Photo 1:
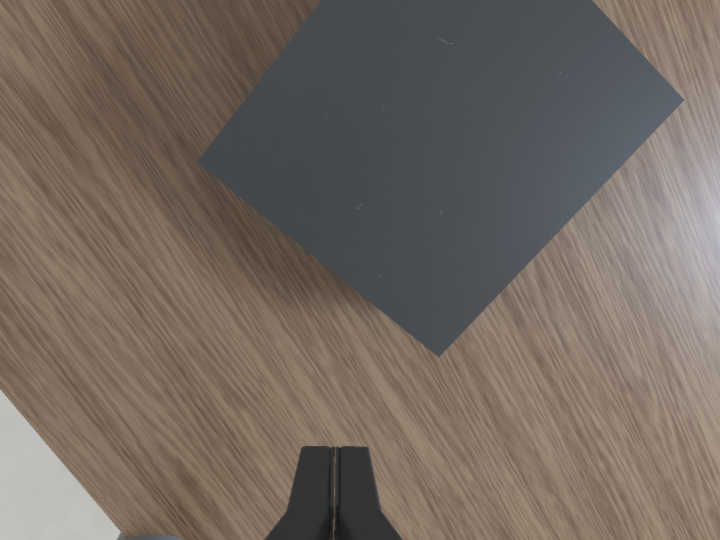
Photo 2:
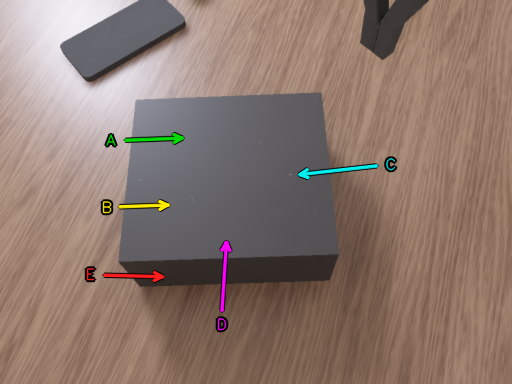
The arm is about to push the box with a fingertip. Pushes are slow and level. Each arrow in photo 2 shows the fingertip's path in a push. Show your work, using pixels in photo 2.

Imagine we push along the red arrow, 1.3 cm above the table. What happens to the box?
Center of mass: (231, 188)
Path: (104, 275) to (162, 276)
Looking along the push, its line passes 8.3 cm right of the center of mass.
Pushing on the right turns it counterclockwise.
Answer: It slides, and turns counterclockwise by about 15° (seen from above).
